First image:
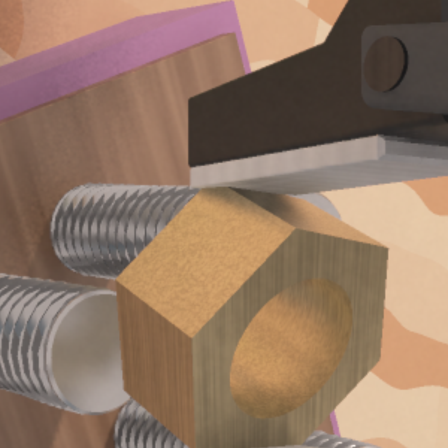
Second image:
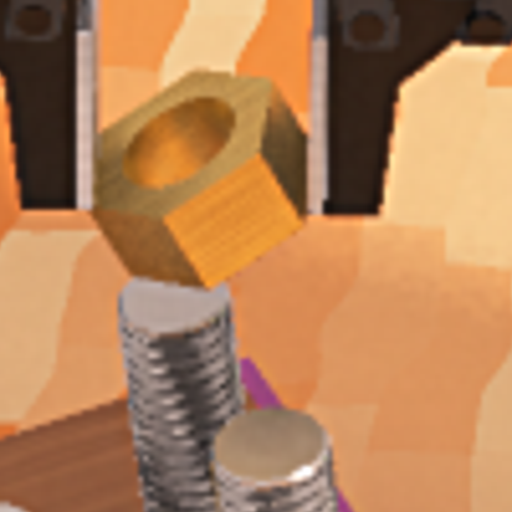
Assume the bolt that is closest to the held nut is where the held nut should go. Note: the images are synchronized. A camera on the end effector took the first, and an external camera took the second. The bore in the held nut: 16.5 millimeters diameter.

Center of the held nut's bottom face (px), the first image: [212, 293]
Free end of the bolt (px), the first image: [101, 353]
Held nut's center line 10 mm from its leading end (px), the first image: [270, 334]
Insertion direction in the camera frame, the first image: [-0.54, -0.11, 0.84]
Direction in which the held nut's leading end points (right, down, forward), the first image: [-0.53, -0.45, 0.72]
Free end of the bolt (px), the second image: [172, 295]
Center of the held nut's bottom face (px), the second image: [225, 214]
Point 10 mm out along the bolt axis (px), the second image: [165, 235]
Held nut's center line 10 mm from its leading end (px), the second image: [191, 161]
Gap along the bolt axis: 16 mm
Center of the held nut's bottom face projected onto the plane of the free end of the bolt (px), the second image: [236, 309]
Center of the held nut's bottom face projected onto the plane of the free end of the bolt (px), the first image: [132, 282]

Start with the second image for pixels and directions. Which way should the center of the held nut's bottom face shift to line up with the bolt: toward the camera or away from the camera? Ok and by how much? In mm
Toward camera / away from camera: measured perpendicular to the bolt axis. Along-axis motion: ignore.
Away, 5 mm

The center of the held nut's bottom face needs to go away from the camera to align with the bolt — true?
Yes

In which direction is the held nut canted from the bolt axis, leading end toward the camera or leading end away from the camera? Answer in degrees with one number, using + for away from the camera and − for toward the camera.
1

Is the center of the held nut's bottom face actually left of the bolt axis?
No

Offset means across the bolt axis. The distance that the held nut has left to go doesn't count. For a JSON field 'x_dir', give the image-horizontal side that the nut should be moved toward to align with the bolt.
left

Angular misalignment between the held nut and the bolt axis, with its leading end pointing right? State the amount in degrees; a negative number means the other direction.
21

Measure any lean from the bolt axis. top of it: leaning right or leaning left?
left

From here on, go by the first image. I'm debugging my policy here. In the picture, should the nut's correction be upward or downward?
Downward

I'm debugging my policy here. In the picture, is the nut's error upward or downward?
Upward
